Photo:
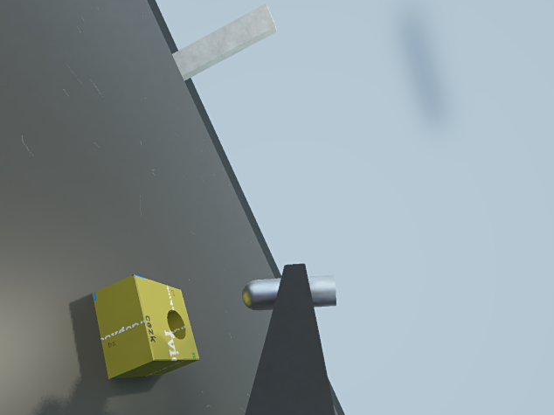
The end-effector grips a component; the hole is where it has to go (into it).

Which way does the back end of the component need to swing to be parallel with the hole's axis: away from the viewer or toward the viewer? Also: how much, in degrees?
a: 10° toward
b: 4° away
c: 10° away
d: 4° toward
d

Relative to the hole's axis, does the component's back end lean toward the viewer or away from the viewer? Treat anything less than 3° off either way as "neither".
away

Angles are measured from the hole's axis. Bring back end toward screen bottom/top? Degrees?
Toward screen top, 19°

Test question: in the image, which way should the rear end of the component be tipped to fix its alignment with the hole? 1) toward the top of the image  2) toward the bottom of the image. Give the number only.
1

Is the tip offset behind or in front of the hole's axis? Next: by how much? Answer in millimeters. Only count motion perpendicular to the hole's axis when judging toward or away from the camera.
4.4 mm behind
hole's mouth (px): (176, 324)
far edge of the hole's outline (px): (183, 321)
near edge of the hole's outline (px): (169, 327)
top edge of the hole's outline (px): (170, 309)
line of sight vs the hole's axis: 63°
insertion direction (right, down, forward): [-0.91, 0.39, 0.14]
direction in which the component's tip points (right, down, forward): [-1.00, 0.07, 0.06]
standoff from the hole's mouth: 27.2 mm
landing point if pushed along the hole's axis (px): (181, 322)
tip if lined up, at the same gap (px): (239, 297)
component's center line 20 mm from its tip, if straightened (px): (289, 276)
